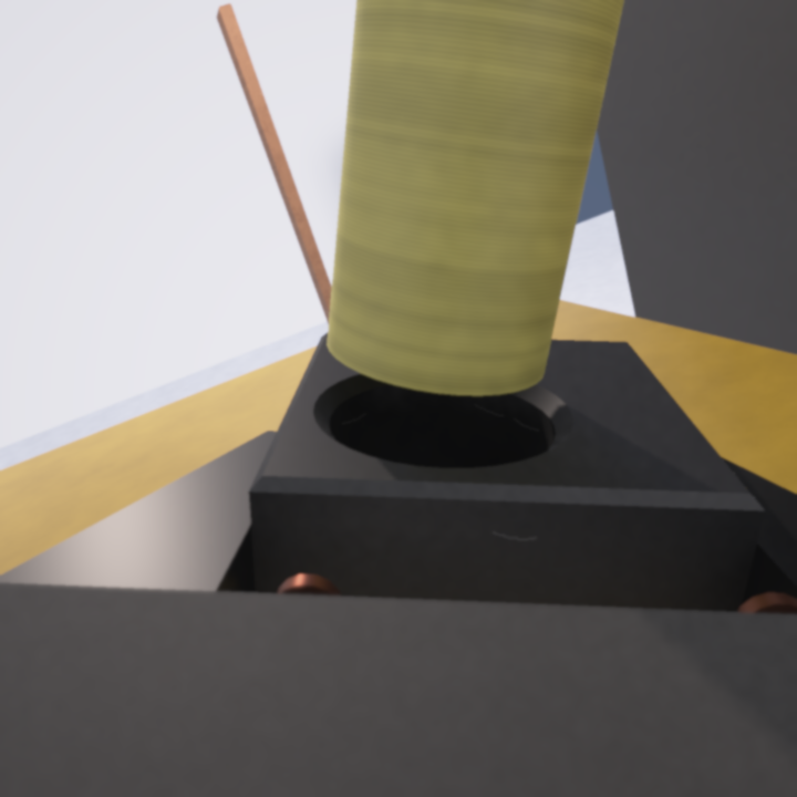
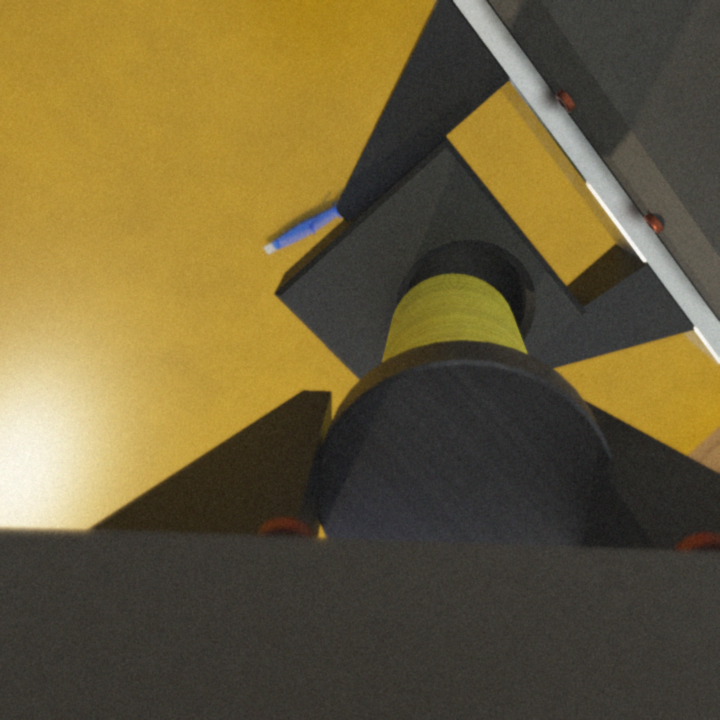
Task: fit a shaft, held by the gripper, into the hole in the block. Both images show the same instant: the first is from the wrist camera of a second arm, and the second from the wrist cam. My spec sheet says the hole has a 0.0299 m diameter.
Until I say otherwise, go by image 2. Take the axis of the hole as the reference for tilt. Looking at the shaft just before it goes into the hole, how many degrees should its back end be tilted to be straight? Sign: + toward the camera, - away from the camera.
-5°
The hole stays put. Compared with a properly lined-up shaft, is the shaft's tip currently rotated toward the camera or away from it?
The tip is rotated 5° away from the camera.
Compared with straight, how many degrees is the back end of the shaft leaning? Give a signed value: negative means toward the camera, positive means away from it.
-5°
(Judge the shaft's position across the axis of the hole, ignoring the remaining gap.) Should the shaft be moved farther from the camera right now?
No
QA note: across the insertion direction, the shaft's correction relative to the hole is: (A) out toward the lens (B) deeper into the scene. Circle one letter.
A
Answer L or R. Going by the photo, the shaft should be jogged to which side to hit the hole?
R
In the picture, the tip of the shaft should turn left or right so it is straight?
left
